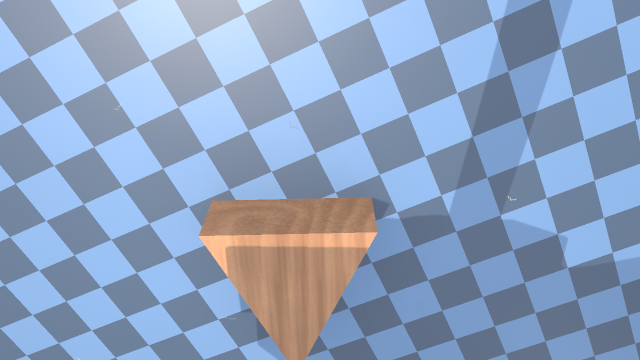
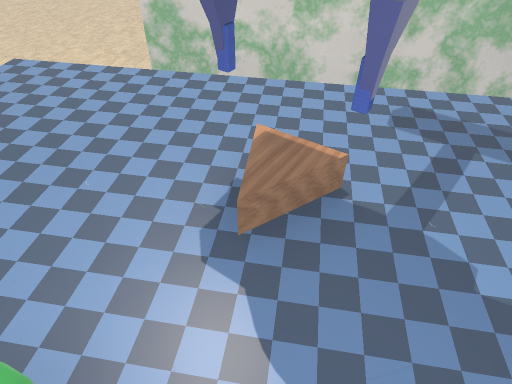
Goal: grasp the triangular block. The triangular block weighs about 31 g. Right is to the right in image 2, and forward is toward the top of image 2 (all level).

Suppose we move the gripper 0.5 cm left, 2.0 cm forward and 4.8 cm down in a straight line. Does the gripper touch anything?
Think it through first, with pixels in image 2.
Path of the gripper's tip: [287, 87] to [271, 147]
Height above the table: 6.5 cm to 1.7 cm
After 4.5 cm, a finger hits the triangular block at [328, 157].
Answer: Yes.
